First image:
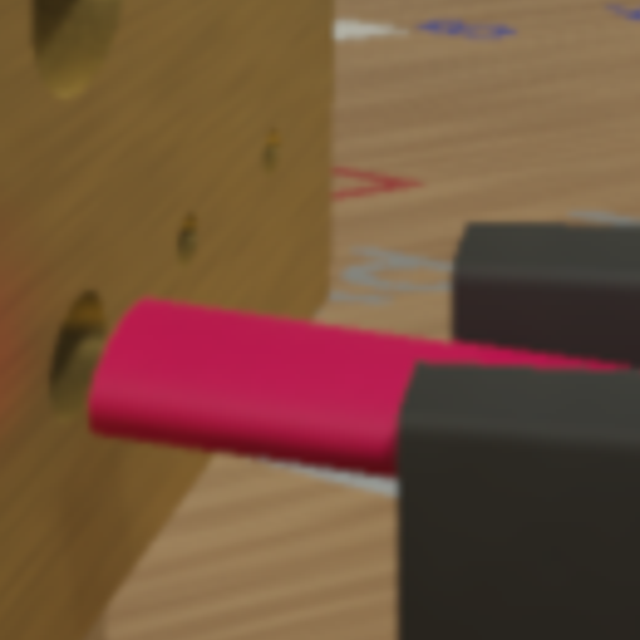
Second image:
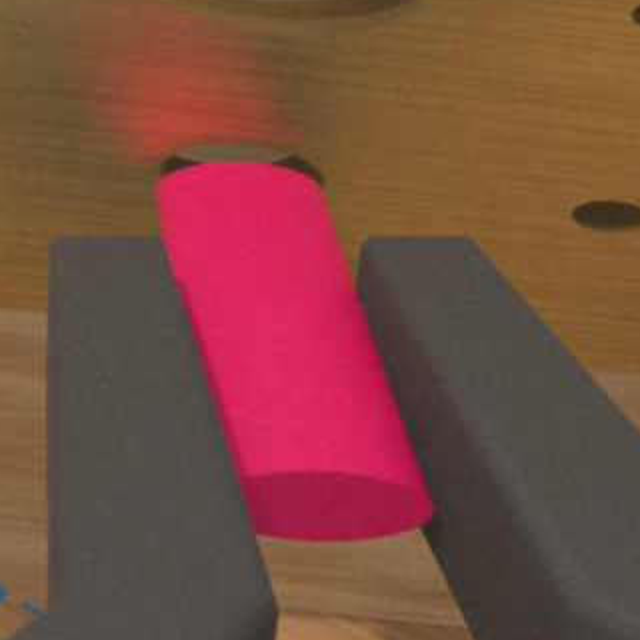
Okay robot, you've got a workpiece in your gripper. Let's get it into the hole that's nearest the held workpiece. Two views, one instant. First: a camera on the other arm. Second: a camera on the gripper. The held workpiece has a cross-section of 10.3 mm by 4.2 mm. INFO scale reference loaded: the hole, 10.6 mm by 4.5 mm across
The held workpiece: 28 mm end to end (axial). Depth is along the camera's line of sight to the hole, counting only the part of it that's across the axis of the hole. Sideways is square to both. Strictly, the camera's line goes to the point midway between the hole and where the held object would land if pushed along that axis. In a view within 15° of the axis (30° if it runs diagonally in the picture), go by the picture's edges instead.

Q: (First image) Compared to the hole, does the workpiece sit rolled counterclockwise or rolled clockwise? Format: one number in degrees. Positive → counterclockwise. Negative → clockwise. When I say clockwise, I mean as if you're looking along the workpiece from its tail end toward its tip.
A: 7

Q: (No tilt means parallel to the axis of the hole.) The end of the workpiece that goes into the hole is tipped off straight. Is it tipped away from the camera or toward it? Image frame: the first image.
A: away

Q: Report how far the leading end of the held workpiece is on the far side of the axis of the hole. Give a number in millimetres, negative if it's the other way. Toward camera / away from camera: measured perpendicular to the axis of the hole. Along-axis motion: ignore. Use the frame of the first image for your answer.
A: -0.6
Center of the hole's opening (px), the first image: (78, 355)
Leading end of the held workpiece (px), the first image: (123, 365)
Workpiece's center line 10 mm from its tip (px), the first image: (387, 404)
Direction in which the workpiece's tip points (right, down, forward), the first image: [-0.98, -0.12, 0.17]
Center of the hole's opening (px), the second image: (243, 177)
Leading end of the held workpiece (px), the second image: (238, 191)
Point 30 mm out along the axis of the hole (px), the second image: (380, 472)
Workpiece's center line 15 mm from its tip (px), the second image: (275, 338)
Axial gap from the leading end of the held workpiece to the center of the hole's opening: 1.8 mm
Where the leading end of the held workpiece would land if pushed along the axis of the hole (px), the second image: (232, 178)
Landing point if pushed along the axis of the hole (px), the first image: (74, 363)
